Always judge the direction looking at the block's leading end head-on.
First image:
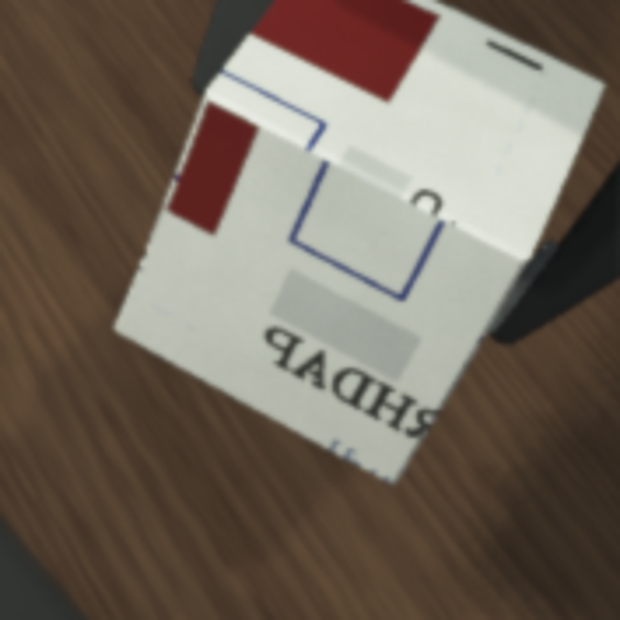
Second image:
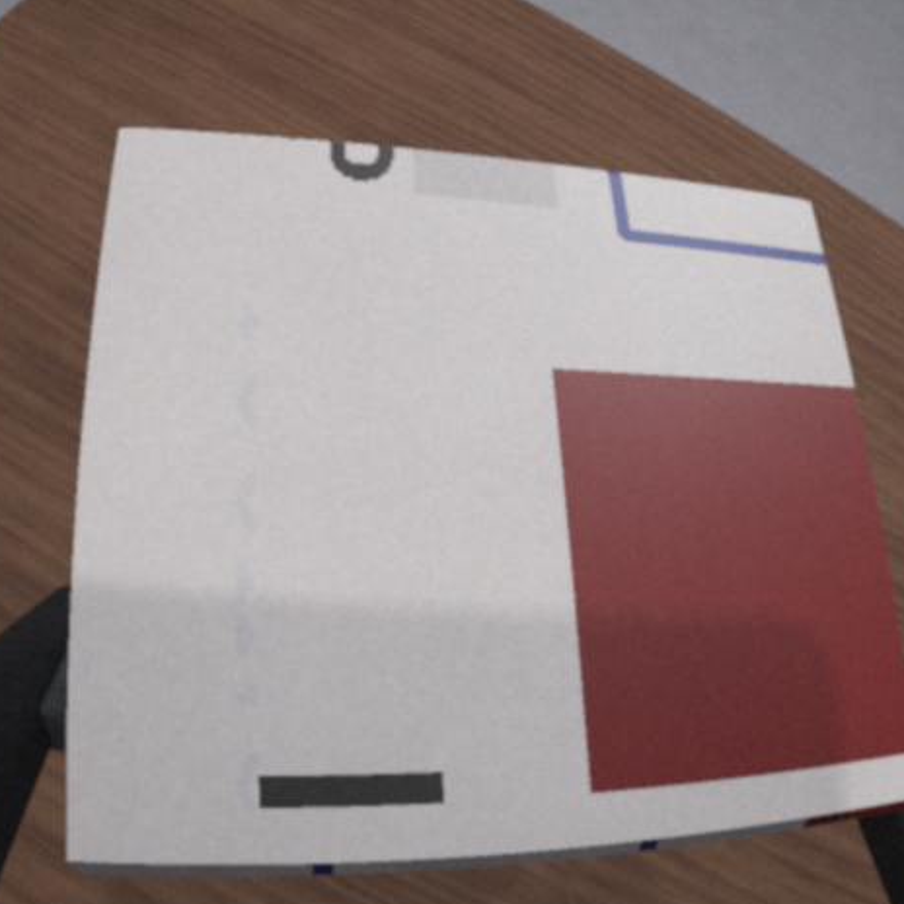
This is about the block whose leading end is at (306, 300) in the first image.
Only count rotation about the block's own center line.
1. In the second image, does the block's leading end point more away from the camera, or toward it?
away
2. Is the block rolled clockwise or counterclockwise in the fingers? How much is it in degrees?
13° counterclockwise
